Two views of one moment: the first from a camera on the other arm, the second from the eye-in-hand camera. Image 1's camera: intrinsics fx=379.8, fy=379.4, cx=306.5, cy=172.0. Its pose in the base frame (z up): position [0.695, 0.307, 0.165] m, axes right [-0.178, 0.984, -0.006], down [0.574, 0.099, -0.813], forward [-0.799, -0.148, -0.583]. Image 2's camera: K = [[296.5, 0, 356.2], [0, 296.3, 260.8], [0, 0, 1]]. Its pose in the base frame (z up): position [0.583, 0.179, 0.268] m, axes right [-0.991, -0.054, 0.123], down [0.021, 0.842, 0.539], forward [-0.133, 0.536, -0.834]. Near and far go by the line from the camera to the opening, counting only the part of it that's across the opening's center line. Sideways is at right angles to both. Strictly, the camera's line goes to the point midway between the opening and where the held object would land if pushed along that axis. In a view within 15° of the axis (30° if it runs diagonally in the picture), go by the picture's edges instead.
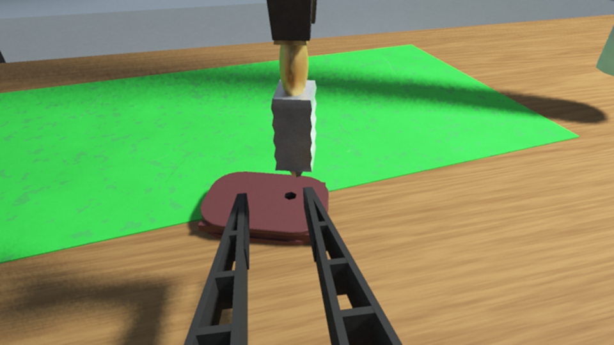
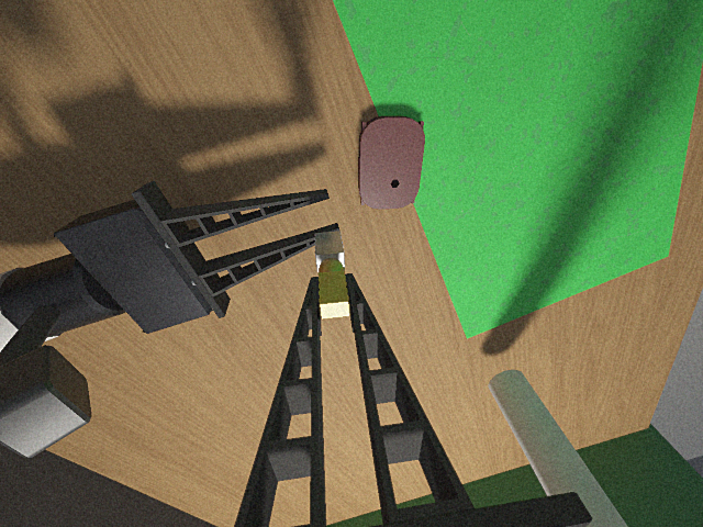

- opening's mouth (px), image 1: (290, 195)
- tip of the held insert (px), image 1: (296, 174)
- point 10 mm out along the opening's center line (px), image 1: (289, 183)
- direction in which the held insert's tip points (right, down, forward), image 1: [0.01, 0.81, 0.58]
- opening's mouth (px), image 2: (395, 183)
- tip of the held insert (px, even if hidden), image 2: (328, 235)
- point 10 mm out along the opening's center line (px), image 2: (397, 187)
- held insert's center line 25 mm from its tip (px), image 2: (329, 253)
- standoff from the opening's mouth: 64.0 mm
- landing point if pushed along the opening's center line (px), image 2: (325, 202)
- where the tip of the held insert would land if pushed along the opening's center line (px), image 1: (299, 278)
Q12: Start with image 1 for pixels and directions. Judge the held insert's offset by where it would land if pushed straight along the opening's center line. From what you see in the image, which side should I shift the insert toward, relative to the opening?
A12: The left
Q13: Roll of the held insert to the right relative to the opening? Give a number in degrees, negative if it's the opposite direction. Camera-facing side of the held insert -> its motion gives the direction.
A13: 2
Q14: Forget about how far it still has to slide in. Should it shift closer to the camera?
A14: No
